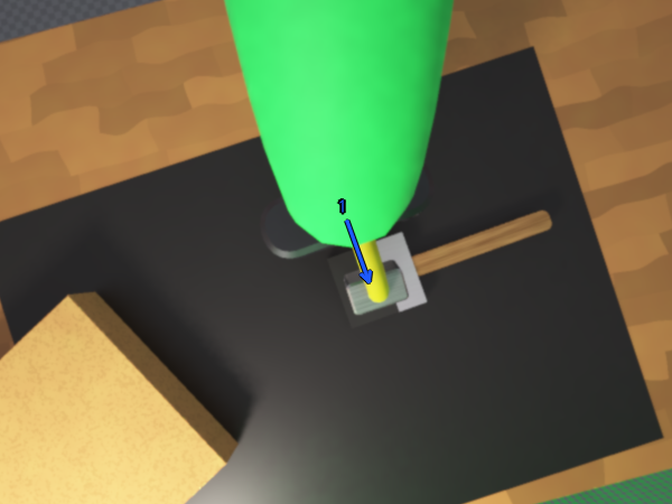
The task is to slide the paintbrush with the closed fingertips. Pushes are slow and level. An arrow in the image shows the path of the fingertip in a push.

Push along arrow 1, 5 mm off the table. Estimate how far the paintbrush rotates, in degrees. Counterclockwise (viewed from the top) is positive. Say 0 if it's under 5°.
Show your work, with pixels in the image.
The push goes from (347, 221) to (368, 281).
In the image, it goes mostly down.
The center of mass is at (413, 266).
The push's line passes left of the center of mass.
Pushing down, left of the center of mass, turns it counterclockwise.
Answer: 16
